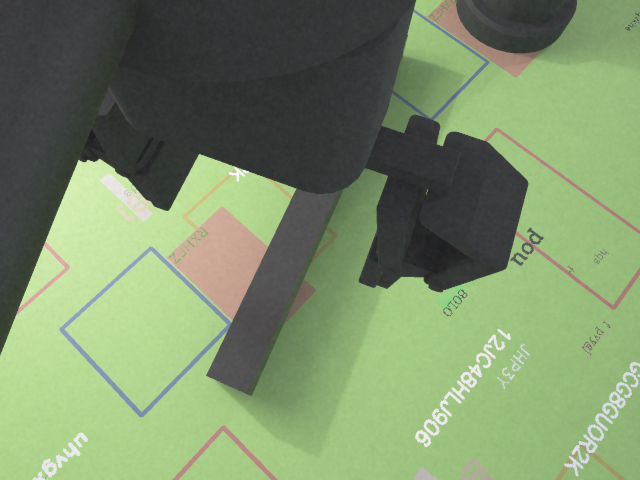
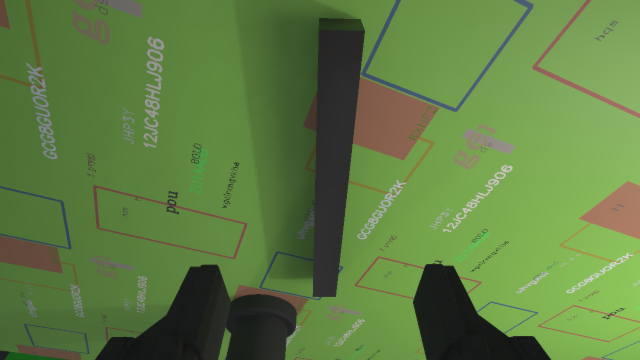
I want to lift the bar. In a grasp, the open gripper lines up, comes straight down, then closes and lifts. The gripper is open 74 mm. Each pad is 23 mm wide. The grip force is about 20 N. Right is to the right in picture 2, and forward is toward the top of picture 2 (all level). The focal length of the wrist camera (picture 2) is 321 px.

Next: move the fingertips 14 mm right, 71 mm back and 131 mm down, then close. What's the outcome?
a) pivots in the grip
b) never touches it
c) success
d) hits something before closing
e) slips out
c

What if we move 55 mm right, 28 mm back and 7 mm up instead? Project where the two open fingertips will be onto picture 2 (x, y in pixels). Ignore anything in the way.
[364, 335] and [539, 335]

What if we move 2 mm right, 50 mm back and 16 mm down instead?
[254, 311] and [396, 310]
